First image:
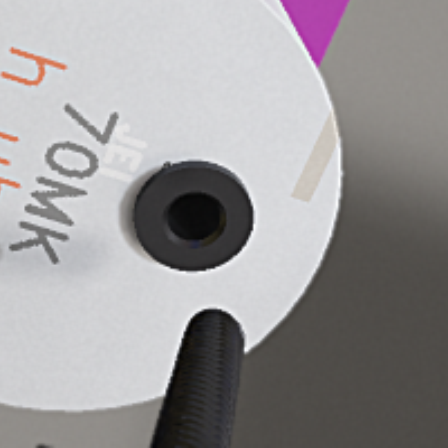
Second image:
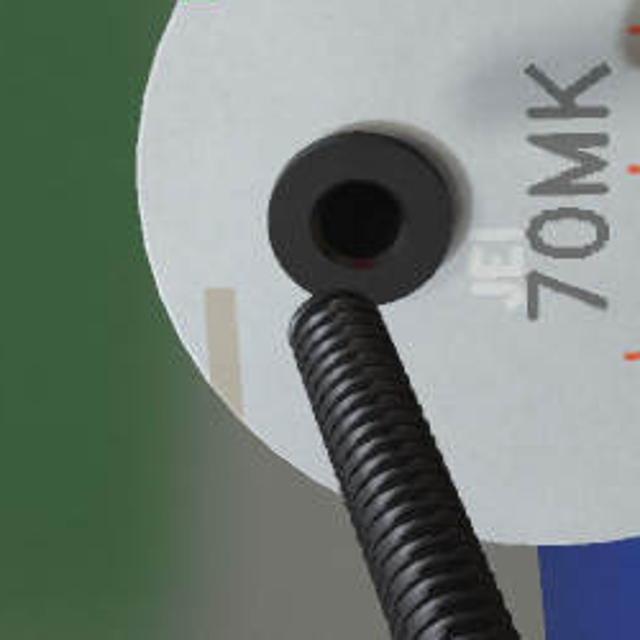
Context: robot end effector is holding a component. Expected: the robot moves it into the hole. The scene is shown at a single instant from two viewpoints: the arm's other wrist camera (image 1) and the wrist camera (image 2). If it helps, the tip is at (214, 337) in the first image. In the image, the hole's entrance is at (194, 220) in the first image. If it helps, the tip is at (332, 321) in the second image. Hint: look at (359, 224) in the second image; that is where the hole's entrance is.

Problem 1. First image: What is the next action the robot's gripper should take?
Tilt the component's back end 9.1° to the right and 19.8° away from the viewer, pivoting on its tip. Shift the component 2.8 mm toward the viewer. Then guide it straight in.
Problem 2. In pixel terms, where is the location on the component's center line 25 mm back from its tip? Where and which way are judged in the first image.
(195, 425)
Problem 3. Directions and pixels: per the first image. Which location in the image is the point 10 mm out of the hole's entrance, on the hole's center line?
(202, 260)
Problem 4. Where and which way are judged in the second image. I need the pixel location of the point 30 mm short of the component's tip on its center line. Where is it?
(448, 618)
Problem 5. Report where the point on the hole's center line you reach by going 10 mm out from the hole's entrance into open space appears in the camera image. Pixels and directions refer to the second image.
(354, 275)
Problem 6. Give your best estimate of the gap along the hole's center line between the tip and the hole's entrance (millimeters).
22.5 mm
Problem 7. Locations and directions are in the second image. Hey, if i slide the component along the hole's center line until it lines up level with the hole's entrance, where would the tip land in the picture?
(347, 200)
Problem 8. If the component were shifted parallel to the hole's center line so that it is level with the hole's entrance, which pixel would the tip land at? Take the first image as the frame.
(194, 236)
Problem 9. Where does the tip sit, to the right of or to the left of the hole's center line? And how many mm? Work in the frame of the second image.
left, 1.4 mm
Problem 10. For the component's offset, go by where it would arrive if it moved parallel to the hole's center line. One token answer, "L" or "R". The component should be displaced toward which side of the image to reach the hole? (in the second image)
R
